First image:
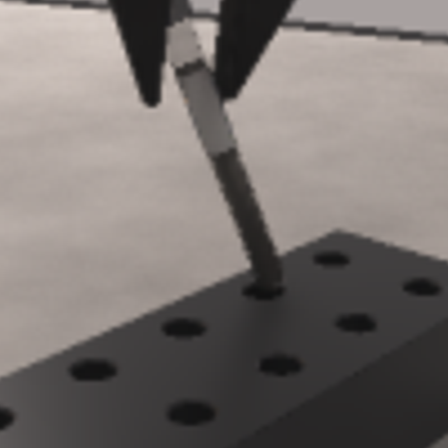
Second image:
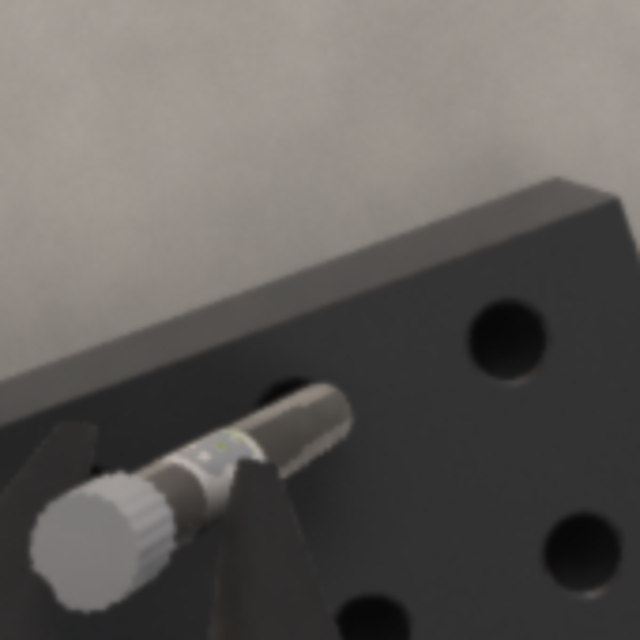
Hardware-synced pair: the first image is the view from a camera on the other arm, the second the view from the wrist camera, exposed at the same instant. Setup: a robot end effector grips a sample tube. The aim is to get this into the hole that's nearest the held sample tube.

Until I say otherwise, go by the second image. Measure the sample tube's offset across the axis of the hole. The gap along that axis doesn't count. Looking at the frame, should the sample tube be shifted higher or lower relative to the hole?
Lower
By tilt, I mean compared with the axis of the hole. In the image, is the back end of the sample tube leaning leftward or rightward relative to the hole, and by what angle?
Leftward, 21°
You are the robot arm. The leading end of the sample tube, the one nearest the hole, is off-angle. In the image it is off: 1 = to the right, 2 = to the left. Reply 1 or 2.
1
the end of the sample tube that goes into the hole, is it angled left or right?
right
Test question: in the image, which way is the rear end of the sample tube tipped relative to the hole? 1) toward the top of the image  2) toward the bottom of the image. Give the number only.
1
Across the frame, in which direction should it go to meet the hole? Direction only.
left
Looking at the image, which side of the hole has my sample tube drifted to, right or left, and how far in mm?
Right, 3.6 mm
